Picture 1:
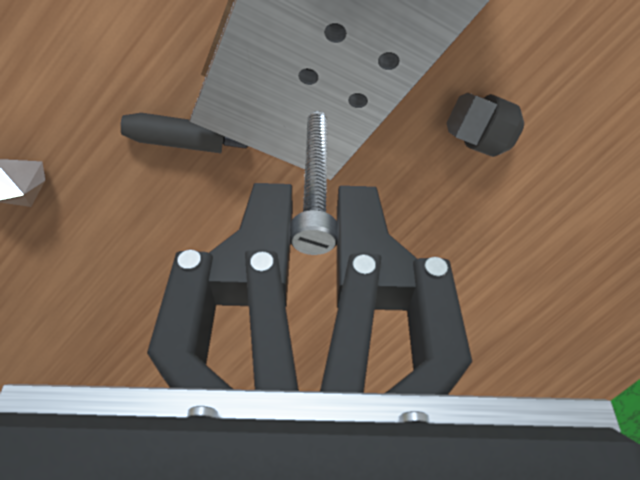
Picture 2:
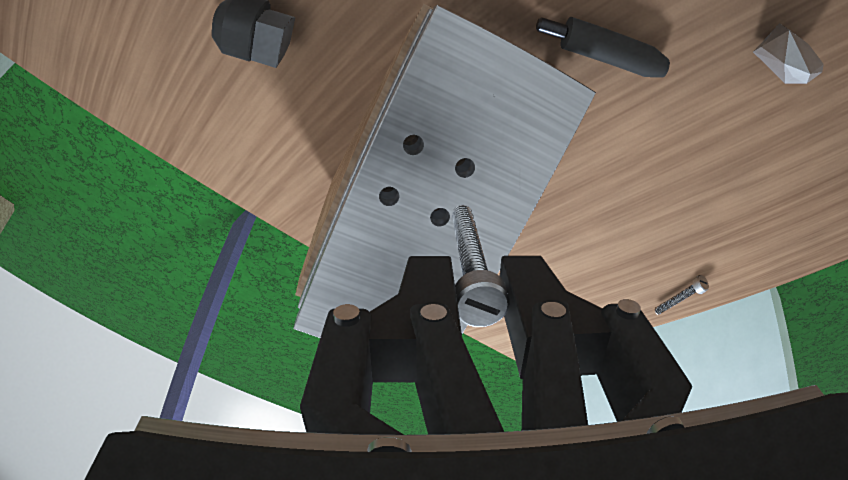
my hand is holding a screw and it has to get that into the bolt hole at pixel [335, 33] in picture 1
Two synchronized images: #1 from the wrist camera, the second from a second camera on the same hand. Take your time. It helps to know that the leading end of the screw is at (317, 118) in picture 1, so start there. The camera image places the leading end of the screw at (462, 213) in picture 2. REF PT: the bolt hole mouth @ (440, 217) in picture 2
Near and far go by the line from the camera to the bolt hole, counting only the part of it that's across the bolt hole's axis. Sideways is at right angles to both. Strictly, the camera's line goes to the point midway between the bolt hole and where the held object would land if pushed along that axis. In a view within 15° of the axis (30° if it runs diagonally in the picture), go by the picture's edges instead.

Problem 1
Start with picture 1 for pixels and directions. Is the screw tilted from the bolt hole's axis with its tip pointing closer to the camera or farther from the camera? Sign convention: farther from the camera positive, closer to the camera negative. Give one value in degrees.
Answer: +5
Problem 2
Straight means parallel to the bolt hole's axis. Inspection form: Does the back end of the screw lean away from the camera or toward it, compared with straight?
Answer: The back end leans 5° toward the camera.
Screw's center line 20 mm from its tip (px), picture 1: (315, 167)
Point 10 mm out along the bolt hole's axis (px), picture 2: (444, 228)
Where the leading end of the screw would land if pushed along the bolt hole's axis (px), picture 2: (447, 187)
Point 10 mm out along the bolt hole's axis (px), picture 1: (331, 54)
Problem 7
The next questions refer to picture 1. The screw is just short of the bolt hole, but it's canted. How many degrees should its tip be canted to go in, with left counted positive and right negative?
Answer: -5°
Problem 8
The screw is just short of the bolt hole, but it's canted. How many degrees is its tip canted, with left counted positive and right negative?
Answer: +5°
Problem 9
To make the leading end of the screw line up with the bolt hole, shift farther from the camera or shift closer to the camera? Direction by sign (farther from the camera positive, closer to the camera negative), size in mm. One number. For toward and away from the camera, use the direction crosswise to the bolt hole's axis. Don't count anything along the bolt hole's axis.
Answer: -11
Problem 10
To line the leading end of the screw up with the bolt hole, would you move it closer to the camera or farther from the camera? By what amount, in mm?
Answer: 11 mm closer
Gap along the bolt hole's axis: 25 mm
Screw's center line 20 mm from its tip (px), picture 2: (469, 247)
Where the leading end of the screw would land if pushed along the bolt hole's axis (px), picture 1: (326, 62)
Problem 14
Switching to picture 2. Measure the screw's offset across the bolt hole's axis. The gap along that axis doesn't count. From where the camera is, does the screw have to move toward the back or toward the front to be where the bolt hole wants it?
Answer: back
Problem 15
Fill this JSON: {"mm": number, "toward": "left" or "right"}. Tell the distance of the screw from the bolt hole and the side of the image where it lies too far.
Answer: {"mm": 7, "toward": "right"}
